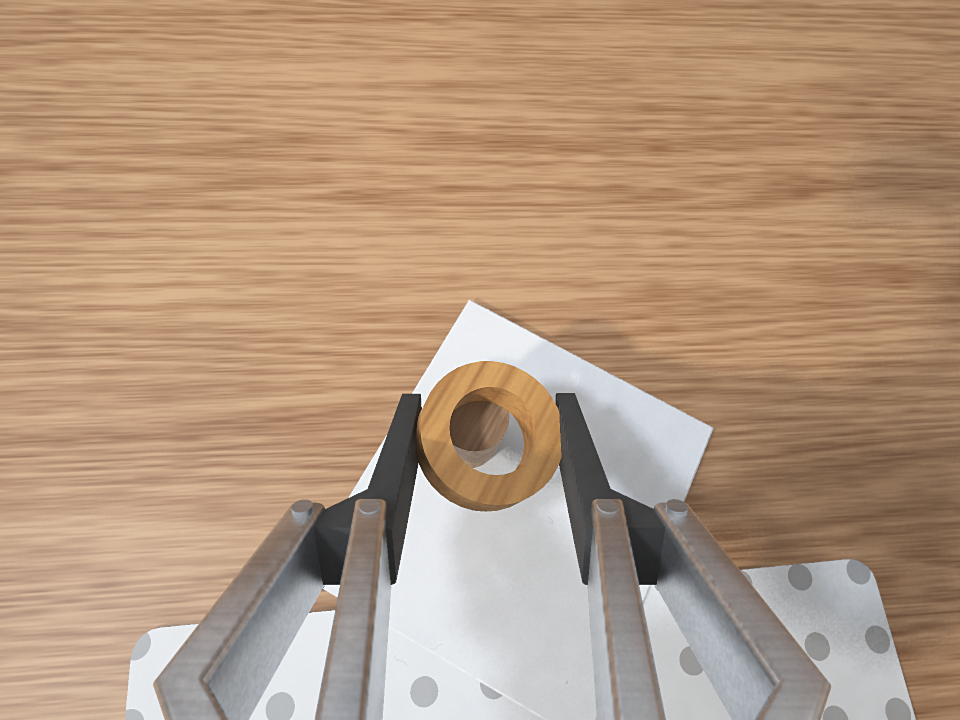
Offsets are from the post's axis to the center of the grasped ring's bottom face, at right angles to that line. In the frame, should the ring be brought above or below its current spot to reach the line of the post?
Above
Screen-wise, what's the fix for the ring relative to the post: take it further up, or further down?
Take it further up on the screen.
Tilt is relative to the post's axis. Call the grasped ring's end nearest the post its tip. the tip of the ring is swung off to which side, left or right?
left
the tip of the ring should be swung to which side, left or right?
right
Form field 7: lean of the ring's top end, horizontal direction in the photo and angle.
Right, 9°
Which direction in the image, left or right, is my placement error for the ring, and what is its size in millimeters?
Right, 3 mm
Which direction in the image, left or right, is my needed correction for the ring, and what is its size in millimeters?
Left, 3 mm
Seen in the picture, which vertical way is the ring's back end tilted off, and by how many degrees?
Up, 3°
